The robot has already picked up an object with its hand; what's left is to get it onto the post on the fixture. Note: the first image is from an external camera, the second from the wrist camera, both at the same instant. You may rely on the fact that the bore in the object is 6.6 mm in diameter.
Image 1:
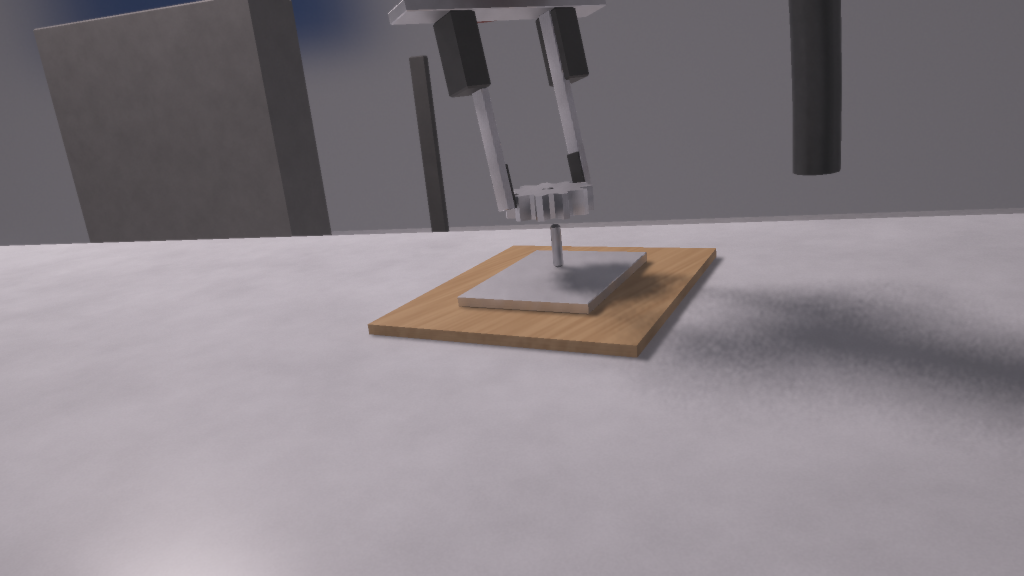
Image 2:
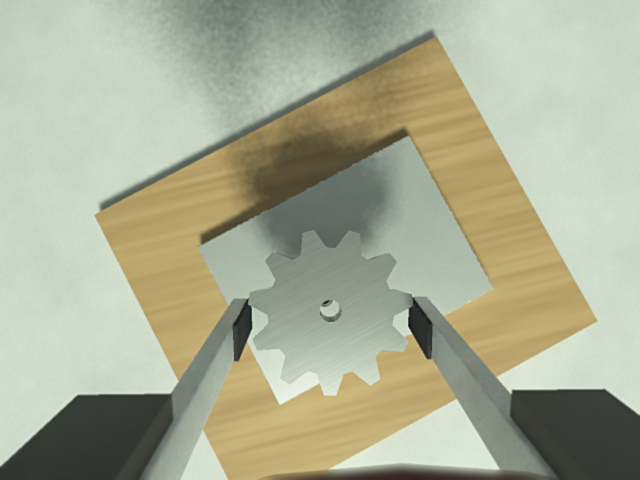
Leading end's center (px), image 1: (550, 212)
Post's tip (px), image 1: (555, 224)
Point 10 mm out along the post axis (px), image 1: (553, 206)
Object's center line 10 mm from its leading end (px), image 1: (548, 194)
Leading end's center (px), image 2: (329, 306)
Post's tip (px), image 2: (324, 298)
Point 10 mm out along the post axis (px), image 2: (325, 301)
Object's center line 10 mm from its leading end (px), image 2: (330, 309)
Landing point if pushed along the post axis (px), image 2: (329, 304)
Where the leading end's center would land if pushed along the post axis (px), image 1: (551, 224)

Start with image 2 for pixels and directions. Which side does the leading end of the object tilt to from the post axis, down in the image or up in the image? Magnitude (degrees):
0°

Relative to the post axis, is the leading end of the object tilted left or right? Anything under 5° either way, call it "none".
none

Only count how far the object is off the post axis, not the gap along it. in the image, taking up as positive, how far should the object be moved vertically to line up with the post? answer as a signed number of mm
+1.9 mm

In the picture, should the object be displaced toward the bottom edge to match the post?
No

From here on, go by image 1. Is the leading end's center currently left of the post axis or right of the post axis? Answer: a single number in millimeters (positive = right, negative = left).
-2.3

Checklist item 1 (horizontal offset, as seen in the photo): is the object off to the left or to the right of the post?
Left
